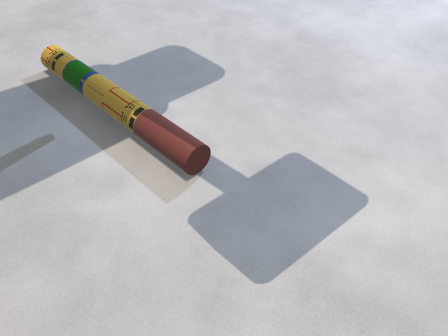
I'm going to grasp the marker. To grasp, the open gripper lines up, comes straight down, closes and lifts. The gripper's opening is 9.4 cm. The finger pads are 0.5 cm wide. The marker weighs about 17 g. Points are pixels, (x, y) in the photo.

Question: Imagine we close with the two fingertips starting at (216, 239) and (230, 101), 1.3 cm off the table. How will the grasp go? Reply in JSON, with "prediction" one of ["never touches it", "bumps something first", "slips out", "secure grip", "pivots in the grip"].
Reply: {"prediction": "never touches it"}
